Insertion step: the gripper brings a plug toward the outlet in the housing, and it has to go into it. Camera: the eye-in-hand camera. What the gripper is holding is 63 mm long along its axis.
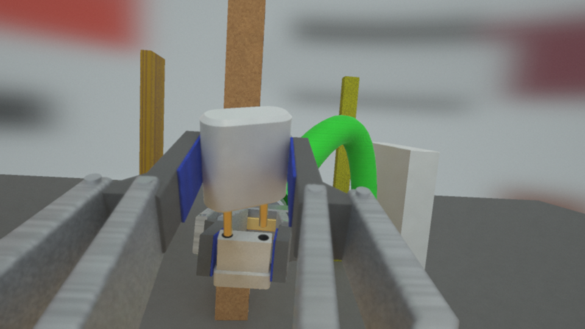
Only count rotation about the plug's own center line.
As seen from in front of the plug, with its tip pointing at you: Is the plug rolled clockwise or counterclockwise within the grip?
clockwise
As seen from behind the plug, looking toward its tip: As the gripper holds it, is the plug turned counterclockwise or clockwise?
counterclockwise
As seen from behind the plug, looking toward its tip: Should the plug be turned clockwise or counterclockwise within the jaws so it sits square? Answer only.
clockwise
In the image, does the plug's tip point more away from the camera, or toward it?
away
